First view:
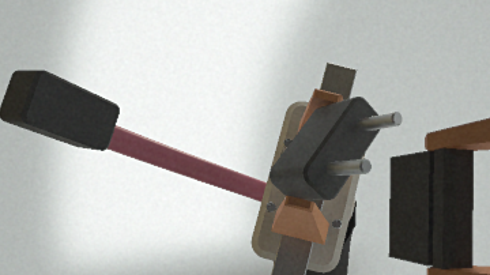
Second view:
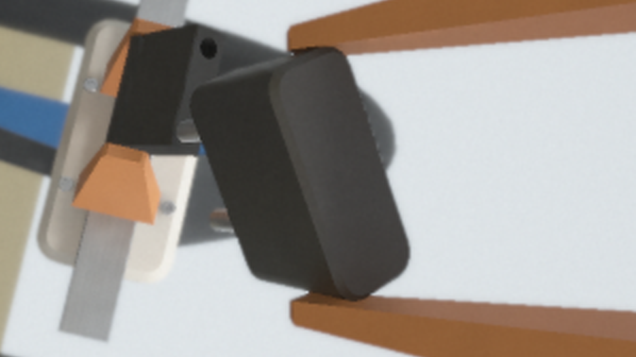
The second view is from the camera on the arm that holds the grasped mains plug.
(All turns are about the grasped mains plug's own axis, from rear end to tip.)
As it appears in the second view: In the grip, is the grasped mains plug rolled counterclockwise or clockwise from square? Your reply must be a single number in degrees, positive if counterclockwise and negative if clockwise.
22
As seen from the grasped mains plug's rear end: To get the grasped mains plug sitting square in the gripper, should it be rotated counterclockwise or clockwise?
Clockwise
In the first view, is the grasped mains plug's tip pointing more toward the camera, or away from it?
Toward
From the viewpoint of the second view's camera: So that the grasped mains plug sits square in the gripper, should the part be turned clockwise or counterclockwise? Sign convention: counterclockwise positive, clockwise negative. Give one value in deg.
-22
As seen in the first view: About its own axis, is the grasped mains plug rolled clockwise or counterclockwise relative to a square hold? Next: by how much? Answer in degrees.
22 deg clockwise
